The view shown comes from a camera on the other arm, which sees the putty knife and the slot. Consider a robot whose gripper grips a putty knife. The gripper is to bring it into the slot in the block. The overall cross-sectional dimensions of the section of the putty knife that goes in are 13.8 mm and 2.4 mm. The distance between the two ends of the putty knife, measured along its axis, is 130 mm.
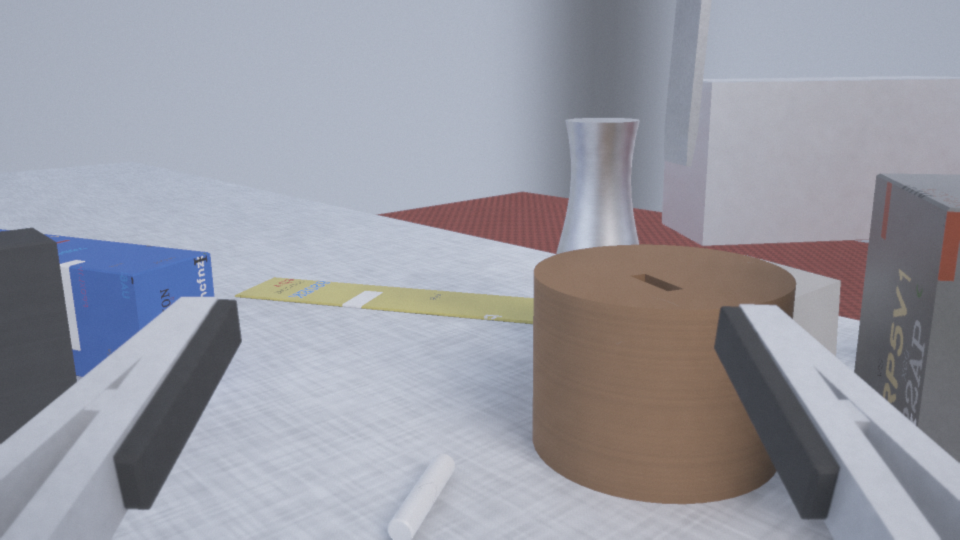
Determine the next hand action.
Tilt the putty knife's tail end 3° left, pivoting on its tip. Roll it 13° counterclockwise, as seen from its tail end. Shift the putty knife 3.7 mm left and 4.6 mm to the near side. Then push it straight in.

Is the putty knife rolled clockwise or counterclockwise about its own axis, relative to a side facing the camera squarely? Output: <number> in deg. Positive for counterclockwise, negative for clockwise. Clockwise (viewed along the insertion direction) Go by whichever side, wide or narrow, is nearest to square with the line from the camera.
25

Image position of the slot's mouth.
[656, 282]

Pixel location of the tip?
[677, 163]

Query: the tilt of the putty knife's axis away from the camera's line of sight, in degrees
85°

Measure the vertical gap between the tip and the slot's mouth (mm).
29.3 mm

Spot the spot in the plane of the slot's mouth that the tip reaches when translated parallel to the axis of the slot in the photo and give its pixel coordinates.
[671, 278]

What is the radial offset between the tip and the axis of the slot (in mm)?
5.9 mm
